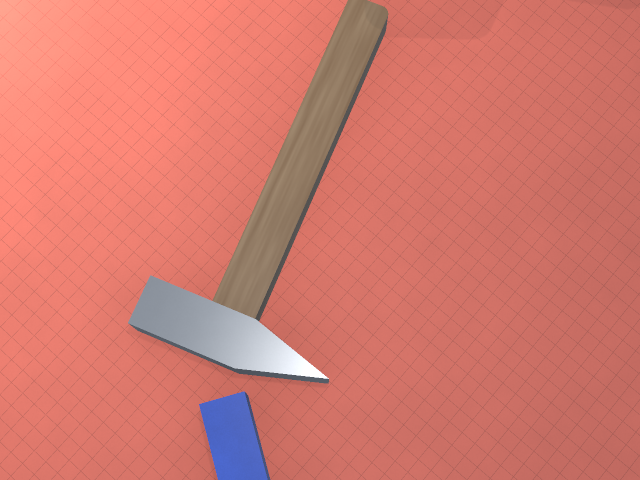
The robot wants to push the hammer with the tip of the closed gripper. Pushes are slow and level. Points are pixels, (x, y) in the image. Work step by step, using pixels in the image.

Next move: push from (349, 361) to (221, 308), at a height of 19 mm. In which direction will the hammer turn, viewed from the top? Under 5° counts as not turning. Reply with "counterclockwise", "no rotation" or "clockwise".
Center of mass: (226, 314)
Looking along the push, its line passes 2 mm right of the center of mass.
That leaves almost no lever to turn it.
Answer: no rotation
